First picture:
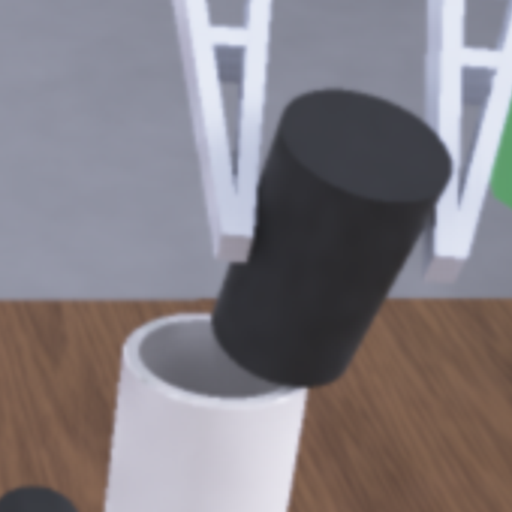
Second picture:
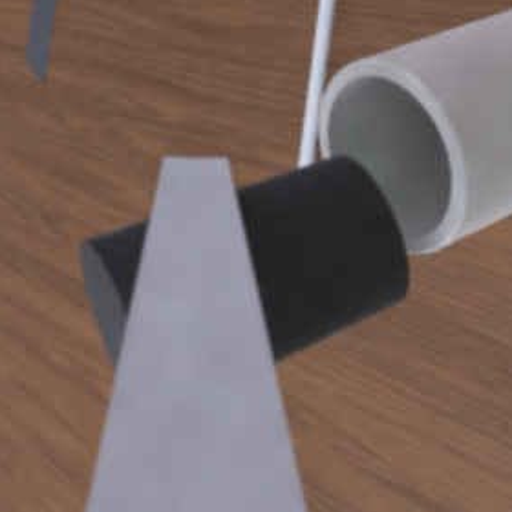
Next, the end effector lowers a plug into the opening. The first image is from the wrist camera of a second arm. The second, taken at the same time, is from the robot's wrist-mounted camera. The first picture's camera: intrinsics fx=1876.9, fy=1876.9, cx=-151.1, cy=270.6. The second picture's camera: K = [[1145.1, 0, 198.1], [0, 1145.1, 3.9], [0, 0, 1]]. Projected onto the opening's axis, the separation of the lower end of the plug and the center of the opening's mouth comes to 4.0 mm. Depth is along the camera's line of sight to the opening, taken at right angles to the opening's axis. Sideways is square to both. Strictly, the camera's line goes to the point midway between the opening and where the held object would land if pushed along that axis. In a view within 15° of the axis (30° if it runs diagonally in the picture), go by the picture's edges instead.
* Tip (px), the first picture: (281, 336)
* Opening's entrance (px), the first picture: (216, 357)
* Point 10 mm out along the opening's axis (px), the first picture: (224, 296)
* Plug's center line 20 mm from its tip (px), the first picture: (328, 230)
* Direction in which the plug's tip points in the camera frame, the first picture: [-0.16, 0.73, 0.67]
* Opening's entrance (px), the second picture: (386, 157)
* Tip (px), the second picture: (365, 228)
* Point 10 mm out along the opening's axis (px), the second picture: (329, 181)
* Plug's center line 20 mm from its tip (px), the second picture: (226, 285)
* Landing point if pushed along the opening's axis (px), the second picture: (387, 218)
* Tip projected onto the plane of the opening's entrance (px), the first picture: (277, 360)
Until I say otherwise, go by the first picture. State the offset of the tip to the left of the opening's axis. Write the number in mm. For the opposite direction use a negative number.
-8.4
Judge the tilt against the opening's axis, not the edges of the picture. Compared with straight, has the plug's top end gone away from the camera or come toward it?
Toward
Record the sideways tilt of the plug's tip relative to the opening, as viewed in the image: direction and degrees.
Left, 11°
